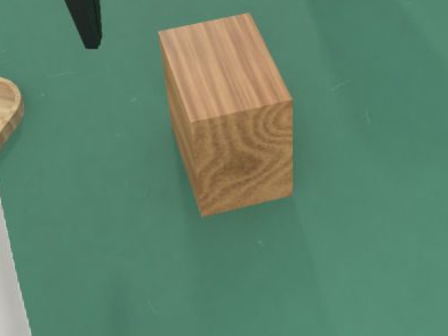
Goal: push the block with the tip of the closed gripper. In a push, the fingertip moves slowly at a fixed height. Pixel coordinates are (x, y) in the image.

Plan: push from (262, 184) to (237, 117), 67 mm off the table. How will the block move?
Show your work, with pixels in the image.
In the image, it goes mostly up.
The center of mass is at (225, 113). Projected to the push's height, it's at (223, 81).
The push's line passes through the center of mass.
Pushing up, through the center of mass, slides it with almost no turn.
Answer: It slides along with almost no turn.
